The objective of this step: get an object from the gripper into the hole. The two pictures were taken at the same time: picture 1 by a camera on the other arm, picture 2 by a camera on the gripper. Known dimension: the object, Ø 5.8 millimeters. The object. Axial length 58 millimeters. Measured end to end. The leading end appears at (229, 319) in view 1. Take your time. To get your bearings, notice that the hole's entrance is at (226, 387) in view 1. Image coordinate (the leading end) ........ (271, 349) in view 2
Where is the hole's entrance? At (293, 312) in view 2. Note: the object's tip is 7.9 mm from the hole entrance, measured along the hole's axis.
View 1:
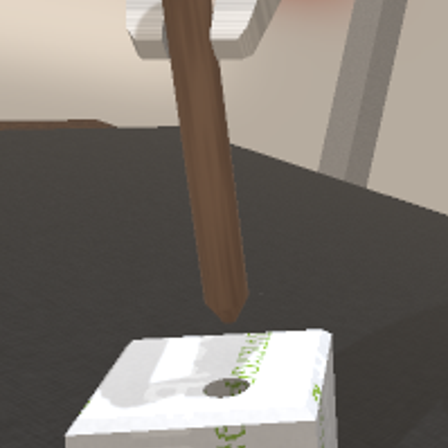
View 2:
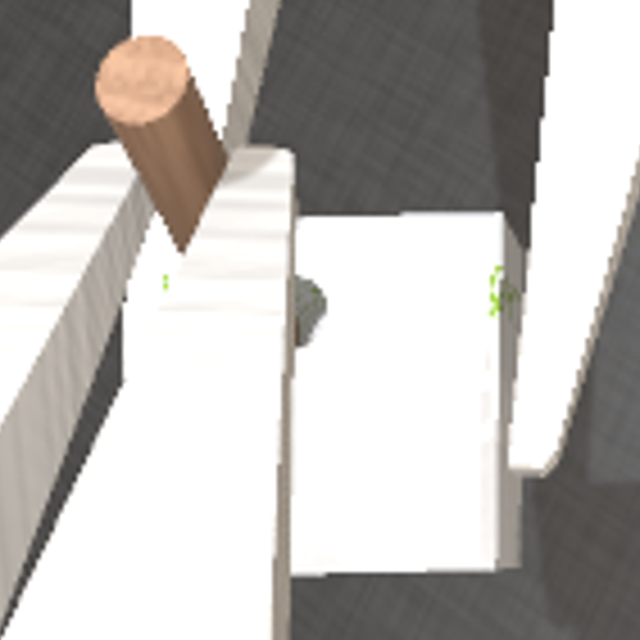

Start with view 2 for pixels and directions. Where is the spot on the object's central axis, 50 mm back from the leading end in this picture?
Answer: (165, 127)
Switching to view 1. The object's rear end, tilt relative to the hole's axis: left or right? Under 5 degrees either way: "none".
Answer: none
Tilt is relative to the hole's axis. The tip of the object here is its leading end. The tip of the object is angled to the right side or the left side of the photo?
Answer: It is angled to the right side.
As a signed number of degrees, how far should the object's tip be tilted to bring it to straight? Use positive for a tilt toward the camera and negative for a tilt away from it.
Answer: +10°
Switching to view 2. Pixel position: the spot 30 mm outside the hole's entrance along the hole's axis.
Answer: (226, 272)
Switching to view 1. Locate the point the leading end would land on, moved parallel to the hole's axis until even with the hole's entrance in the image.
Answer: (233, 376)
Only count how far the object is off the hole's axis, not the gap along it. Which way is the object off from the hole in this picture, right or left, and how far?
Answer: Right, 1.0 mm
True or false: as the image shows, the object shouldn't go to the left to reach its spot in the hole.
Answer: False
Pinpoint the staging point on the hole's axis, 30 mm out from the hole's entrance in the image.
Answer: (211, 164)
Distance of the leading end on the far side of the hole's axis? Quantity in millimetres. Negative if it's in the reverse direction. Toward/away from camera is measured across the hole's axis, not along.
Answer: 3.4
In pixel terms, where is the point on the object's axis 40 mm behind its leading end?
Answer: (191, 33)
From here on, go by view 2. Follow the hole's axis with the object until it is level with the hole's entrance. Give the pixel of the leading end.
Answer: (287, 357)
